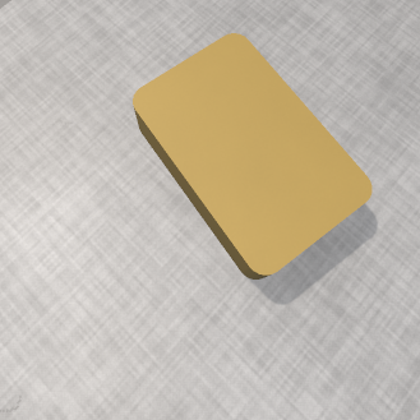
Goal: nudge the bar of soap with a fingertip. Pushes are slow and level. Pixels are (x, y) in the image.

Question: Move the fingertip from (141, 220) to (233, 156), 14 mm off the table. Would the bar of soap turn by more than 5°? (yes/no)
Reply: no

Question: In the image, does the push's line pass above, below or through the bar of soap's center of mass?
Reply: Through it

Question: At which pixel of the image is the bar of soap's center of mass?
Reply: (244, 152)
